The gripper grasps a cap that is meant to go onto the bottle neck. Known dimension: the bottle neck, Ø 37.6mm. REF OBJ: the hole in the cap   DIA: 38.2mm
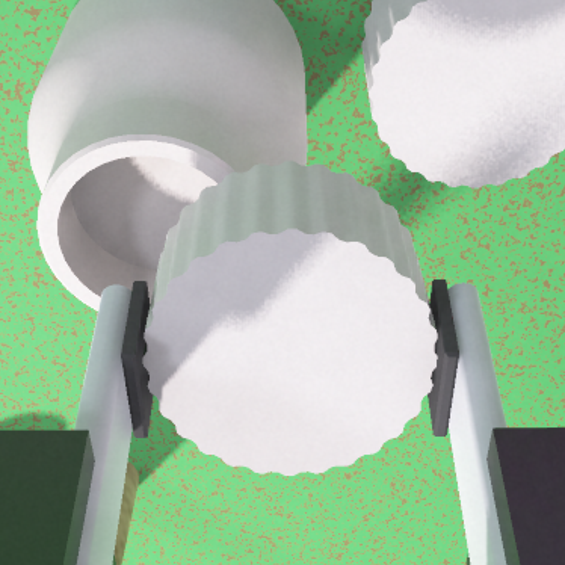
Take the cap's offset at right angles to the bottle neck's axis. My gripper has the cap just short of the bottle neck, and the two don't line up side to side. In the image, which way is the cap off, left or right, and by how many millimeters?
Right, 23.2 mm
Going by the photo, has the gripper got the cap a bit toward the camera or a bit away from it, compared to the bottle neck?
A bit away from the camera, 3.6 mm.
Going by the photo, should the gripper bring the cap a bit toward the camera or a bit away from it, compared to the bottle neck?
A bit toward the camera, 3.6 mm.
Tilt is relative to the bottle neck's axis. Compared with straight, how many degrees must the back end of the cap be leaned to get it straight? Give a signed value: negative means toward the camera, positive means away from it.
+6°
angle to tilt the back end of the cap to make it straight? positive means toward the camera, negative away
-6°
